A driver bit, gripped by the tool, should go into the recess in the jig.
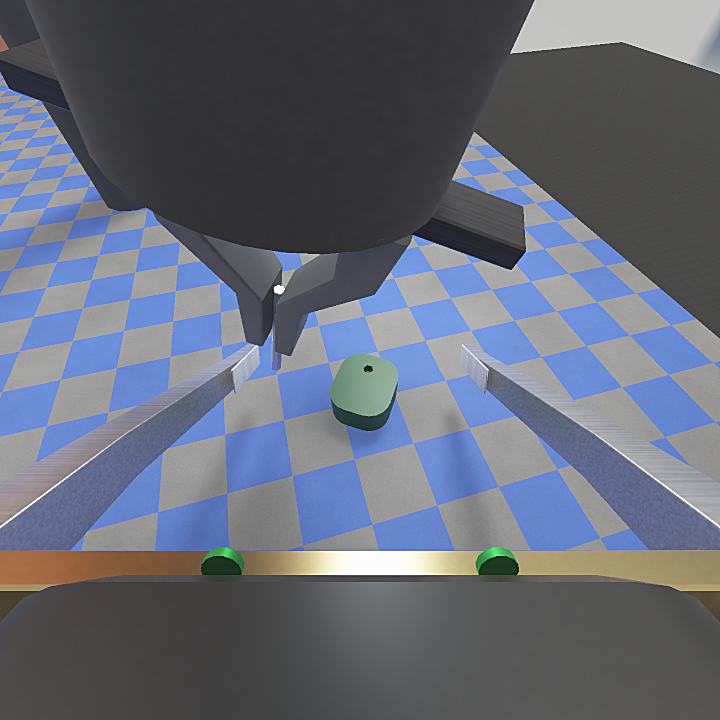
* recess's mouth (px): (368, 369)
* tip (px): (276, 367)
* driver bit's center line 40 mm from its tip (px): (278, 304)
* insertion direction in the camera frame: [0.02, 0.60, 0.80]
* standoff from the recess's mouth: 20.9 mm
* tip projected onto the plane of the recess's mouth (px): (285, 392)
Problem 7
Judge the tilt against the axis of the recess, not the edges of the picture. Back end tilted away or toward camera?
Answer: toward
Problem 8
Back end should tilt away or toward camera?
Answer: away
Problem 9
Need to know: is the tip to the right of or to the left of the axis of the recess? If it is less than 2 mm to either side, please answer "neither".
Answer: left
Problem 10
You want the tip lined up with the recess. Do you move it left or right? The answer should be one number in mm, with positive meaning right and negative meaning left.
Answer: +41.0
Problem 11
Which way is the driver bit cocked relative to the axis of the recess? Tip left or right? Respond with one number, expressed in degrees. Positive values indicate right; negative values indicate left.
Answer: -12.8
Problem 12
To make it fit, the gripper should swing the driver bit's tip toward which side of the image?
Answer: Right
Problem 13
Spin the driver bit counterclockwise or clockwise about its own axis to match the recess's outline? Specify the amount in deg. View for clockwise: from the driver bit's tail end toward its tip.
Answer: Hard to tell from this view: somewhere between 22.0° clockwise and 11.0° counterclockwise. A closer look or another angle would help.
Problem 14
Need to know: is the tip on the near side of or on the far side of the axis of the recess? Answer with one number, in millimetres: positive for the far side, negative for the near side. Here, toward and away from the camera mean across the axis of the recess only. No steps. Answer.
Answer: -5.3
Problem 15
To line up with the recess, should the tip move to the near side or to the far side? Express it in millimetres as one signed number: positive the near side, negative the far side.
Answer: -5.3
